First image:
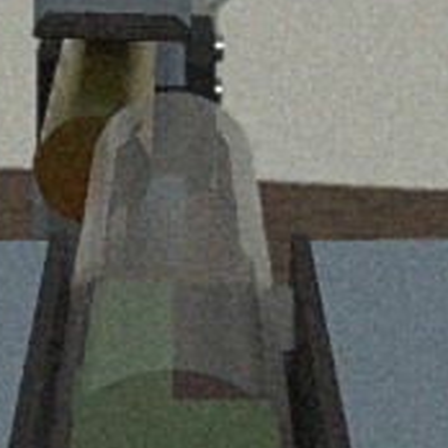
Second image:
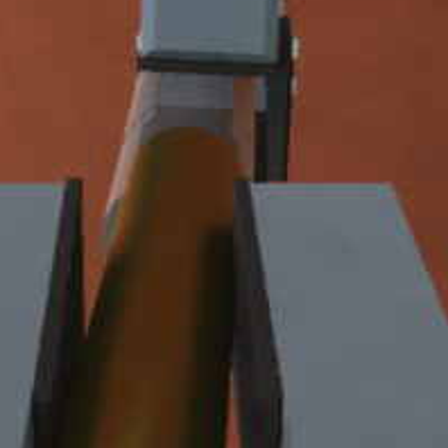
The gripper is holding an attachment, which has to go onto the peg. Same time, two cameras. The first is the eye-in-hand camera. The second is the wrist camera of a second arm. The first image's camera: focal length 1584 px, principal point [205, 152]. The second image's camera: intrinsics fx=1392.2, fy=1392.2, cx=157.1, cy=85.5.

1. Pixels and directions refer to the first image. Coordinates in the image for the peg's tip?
[92, 170]
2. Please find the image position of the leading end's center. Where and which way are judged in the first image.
[173, 169]
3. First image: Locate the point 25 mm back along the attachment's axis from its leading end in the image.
[172, 264]
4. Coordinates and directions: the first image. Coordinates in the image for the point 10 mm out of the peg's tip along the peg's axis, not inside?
[87, 206]
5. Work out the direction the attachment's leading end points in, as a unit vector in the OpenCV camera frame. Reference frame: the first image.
[-0.02, -0.34, 0.94]
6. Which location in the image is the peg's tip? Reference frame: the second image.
[186, 180]
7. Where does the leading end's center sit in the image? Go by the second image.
[176, 244]
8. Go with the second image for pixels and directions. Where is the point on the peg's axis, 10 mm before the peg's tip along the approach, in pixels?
[191, 147]
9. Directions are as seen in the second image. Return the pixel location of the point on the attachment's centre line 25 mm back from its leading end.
[186, 162]
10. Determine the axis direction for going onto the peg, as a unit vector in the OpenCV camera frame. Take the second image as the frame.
[-0.08, 0.32, -0.94]
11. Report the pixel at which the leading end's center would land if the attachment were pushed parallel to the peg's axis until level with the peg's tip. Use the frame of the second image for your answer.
[175, 251]
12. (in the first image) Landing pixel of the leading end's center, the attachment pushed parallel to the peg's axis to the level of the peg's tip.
[173, 162]
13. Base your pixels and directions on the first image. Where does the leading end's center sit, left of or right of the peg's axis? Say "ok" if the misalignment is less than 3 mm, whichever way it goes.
right
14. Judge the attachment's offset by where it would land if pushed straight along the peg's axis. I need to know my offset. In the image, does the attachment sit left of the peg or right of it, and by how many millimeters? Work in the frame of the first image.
Right of it, 8.6 mm
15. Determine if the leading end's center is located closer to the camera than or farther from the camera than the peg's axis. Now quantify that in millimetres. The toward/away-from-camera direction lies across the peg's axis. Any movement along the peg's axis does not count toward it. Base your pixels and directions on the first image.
1.6 mm closer
